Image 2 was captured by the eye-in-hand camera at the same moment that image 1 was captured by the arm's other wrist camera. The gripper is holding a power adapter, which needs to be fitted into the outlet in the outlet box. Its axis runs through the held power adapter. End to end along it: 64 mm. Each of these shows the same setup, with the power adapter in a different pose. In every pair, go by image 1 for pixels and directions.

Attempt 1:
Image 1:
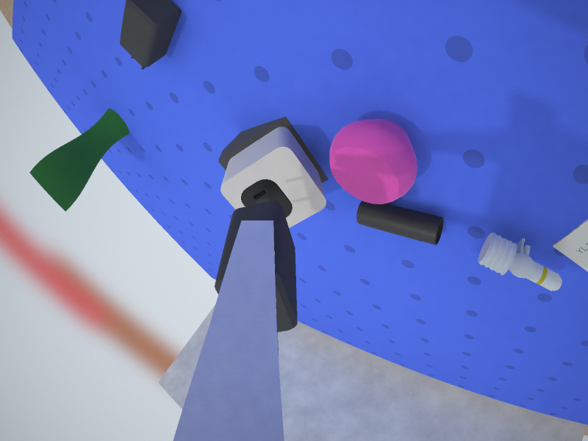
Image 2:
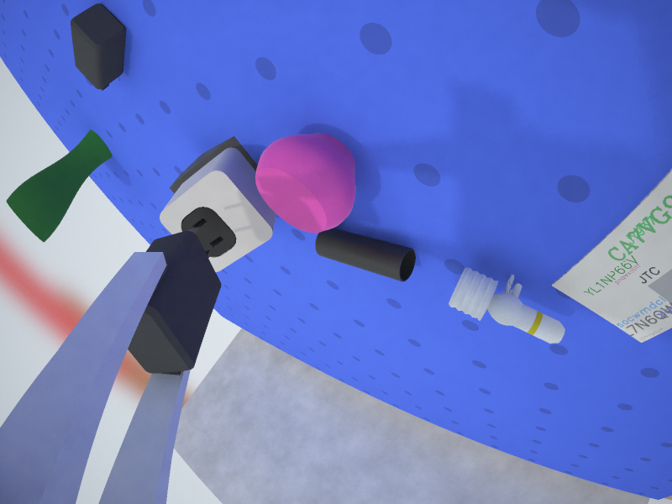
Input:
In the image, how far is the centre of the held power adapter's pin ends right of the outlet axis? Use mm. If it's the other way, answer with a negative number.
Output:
0.1
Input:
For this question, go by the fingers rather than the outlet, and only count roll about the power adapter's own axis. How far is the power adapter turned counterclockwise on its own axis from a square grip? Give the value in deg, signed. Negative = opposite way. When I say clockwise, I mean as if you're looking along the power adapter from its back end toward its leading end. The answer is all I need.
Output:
14
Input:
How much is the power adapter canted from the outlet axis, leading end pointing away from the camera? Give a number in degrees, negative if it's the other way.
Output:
1
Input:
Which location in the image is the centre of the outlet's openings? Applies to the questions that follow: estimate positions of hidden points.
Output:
x=266, y=203
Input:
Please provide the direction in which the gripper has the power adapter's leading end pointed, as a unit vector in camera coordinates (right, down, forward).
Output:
[-0.02, -0.55, 0.83]

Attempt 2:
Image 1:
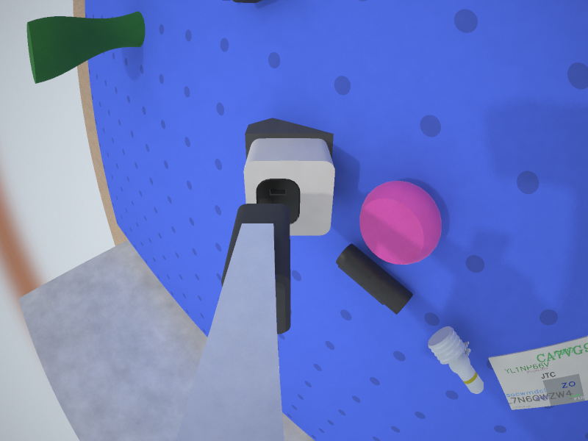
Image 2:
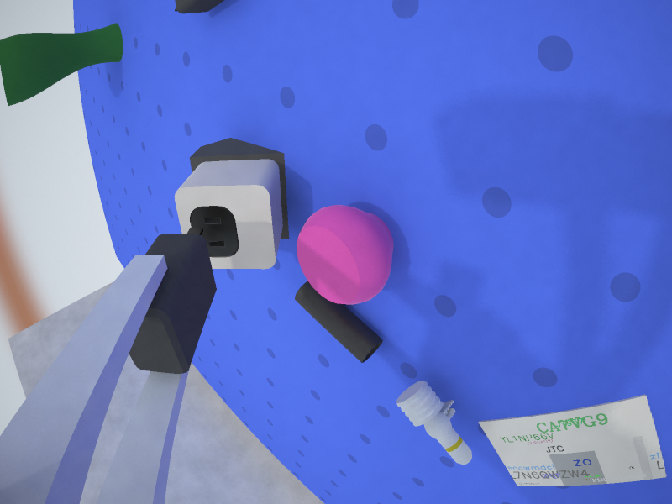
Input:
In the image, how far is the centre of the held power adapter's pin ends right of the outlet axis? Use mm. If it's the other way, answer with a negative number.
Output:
-5.4
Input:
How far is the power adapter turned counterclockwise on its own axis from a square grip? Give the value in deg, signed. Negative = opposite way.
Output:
0
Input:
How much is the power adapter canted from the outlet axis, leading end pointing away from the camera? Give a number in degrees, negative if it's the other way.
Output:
0
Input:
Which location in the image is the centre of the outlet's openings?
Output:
x=278, y=202
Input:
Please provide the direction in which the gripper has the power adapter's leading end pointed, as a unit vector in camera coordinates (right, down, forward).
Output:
[-0.02, -0.55, 0.83]

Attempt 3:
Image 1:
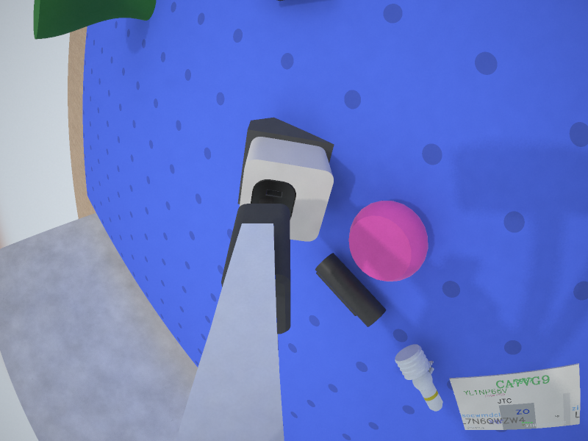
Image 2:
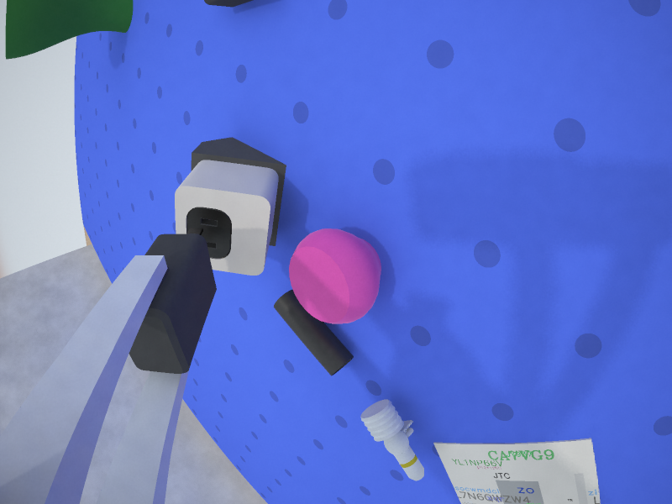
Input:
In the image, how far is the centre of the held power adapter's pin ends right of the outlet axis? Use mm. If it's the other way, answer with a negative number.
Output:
-2.5
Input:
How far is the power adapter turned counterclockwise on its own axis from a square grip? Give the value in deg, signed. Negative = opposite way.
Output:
0
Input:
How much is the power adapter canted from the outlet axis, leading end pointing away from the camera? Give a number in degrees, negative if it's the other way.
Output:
0
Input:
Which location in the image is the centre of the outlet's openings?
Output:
x=272, y=204
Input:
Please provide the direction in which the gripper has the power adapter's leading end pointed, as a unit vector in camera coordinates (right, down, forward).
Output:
[-0.02, -0.55, 0.83]
